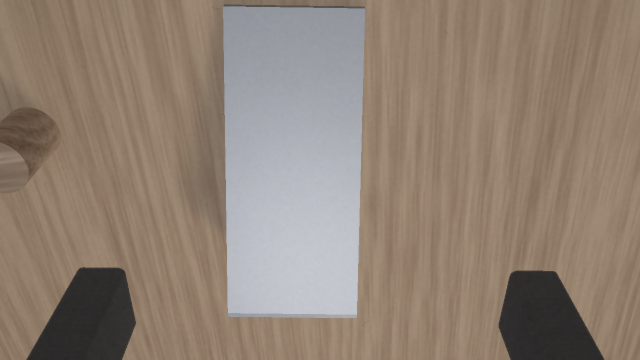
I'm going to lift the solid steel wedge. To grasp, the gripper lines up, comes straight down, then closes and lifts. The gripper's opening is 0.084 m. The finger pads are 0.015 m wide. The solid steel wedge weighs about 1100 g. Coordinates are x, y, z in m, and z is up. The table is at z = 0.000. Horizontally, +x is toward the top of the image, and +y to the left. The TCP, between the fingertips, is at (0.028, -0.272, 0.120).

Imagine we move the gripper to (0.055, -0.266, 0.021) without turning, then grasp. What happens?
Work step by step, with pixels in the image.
Open fingertips: (181, 44) and (420, 46)
Their height above the table: 0.021 m
Way in: clear.
Between the pads: nothing. They close 0.012 m short of it.
Answer: The fingers miss it, and close on air.

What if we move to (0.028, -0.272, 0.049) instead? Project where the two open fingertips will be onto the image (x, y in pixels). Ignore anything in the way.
(192, 151) and (444, 153)

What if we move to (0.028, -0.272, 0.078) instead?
(172, 198) and (463, 200)

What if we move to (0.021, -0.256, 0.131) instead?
(50, 354) and (438, 357)

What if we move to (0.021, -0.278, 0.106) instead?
(175, 278) and (506, 281)

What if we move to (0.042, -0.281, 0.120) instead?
(161, 246) and (554, 249)

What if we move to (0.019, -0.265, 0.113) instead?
(116, 304) and (460, 306)

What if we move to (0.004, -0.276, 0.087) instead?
(189, 279) and (472, 281)
